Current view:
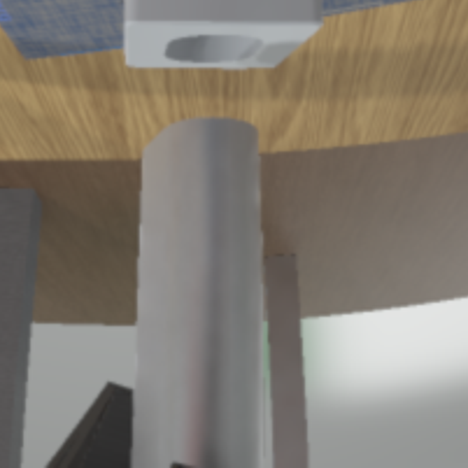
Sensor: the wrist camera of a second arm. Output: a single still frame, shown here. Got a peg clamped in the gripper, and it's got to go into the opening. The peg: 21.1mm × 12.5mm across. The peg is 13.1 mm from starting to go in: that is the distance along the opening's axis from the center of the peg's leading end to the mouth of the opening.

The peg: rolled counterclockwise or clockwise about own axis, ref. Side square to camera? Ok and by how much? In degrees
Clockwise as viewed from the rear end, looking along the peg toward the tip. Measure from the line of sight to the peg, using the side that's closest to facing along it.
Clockwise, 21°

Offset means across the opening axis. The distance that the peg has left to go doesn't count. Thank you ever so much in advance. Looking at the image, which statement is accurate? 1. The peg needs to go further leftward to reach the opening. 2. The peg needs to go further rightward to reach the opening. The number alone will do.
2

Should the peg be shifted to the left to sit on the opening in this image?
No

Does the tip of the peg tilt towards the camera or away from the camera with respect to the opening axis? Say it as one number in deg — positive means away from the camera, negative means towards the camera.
16

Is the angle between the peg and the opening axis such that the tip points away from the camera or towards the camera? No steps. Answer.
Away

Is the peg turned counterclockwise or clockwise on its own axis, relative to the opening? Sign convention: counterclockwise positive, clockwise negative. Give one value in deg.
-15

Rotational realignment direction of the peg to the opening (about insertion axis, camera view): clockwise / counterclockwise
counterclockwise
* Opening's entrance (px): (212, 50)
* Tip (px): (198, 143)
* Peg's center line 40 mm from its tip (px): (195, 441)
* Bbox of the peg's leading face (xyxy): [143, 117, 257, 165]
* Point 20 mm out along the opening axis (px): (212, 193)
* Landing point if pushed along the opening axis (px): (198, 49)
